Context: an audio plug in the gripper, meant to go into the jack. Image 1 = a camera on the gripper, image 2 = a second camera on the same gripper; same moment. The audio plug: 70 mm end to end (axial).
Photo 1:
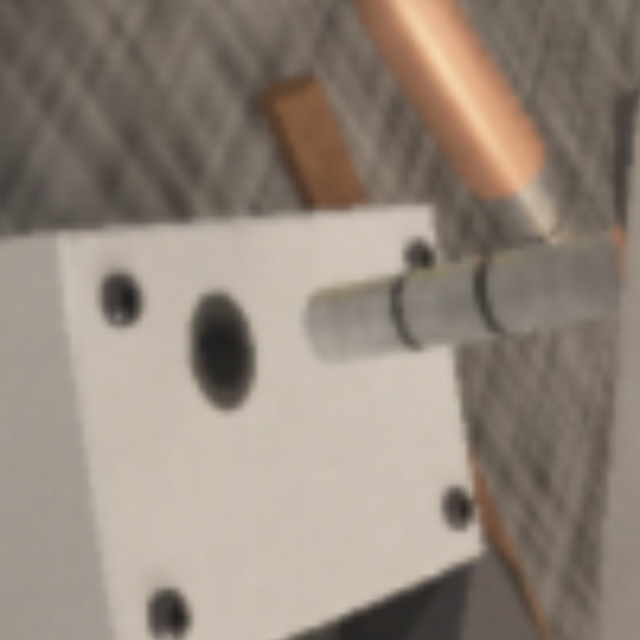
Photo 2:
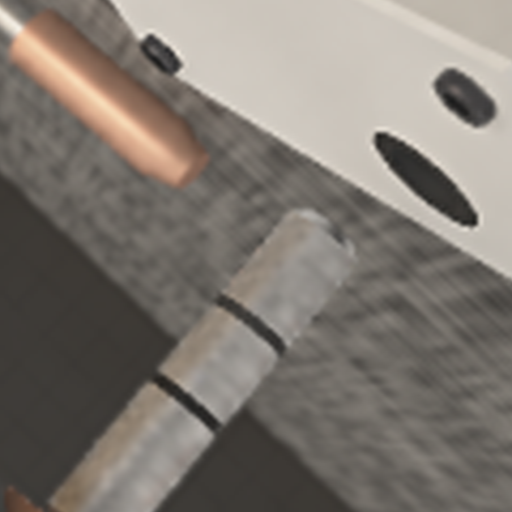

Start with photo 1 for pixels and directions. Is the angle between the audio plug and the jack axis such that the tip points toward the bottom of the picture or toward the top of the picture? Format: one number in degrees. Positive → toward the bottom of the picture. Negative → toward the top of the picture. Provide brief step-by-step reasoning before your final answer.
Tip at [317, 329]
20 mm back along its center line: [534, 288]
If it were straight, that would be at [541, 301]
The difference has a component of 14.5 px toward the top of the picture
At about 13.0 px/mm, that's 14.5 / 13.0 = 1.1 mm
Its rear end leans asin(1.1 / 20) = 3° that way, so its tip points toward the bottom of the picture
Answer: 3
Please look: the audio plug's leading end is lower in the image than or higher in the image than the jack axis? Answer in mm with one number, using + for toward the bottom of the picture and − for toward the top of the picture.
-0.9
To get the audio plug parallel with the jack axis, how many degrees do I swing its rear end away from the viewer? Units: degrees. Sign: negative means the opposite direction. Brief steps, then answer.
If it were straight, the audio plug would be seen about 59° from end-on
It's seen about 57° from end-on
Its rear end leans 59 - 57 = 2° toward the viewer, so its tip points away from the viewer
Answer: 2
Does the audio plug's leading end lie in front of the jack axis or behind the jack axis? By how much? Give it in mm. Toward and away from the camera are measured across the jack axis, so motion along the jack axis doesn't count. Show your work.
Photo 1: tip at [317, 329], jack at [222, 351]
Photo 2: tip at [330, 229], jack at [425, 179]
Let g be the gap along the axis, d the offset away from photo 1's camera, and s the offset downward in photo 1
s ≈ -0.9 mm
In photo 1 it looks 7.9 mm out along the axis: 0.84 g + 0.55 d = 7.9
In photo 2 it looks -2.5 mm across the axis (right is positive): -0.79 d - 0.61 s = -2.5
Solving: g = 6.9 mm, d = 3.9 mm
Answer: Behind, 3.9 mm
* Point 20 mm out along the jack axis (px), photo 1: [441, 326]
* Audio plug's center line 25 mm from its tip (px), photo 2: [116, 487]
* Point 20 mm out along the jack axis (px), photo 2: [238, 376]
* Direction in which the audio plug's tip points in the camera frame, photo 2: [0.65, -0.76, 0.08]
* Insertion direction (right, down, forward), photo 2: [0.70, -0.71, 0.09]
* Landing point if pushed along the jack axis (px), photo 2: [391, 164]
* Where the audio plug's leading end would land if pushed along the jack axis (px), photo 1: [246, 337]
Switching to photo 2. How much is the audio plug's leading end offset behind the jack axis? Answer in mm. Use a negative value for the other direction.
3.2
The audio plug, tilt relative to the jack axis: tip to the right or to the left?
Left
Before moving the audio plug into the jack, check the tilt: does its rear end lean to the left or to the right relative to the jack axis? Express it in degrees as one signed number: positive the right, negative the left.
4
